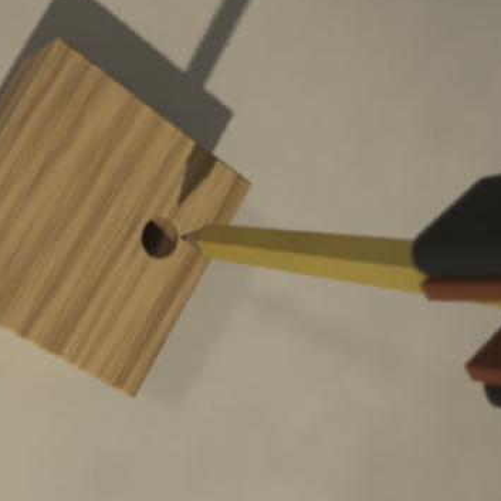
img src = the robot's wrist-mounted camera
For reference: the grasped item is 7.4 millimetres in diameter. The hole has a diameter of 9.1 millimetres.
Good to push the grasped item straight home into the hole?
Yes. It's lined up and straight, so push it straight in.
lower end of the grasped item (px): (182, 237)
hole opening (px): (161, 237)
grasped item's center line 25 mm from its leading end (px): (247, 245)
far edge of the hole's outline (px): (179, 239)
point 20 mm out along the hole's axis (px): (205, 242)
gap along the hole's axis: 10 mm
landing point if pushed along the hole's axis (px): (162, 234)
